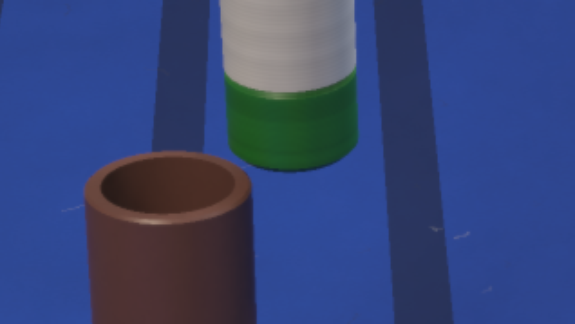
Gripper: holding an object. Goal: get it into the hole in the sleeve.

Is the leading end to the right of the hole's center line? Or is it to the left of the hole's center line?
Right
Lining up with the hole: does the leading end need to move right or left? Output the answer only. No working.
Left
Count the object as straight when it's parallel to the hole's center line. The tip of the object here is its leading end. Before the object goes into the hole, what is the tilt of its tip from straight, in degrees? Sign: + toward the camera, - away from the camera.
-2°
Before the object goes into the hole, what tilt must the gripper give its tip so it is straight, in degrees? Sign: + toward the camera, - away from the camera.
+2°
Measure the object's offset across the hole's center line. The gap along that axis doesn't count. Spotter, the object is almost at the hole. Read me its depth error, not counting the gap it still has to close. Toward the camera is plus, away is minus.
-4.8 mm
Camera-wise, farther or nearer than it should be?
Farther
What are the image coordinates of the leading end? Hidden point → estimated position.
(293, 146)
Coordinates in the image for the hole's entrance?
(167, 184)
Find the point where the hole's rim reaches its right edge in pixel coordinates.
(235, 182)
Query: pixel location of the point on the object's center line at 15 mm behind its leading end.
(288, 40)
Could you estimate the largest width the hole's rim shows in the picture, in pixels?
134 px
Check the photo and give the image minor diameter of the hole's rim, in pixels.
57 px
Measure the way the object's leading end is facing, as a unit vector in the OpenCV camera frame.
[0.02, 0.84, 0.54]
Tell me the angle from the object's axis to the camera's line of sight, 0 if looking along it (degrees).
63°
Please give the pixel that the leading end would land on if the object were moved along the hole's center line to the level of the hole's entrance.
(294, 165)
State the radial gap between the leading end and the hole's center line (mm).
17.2 mm
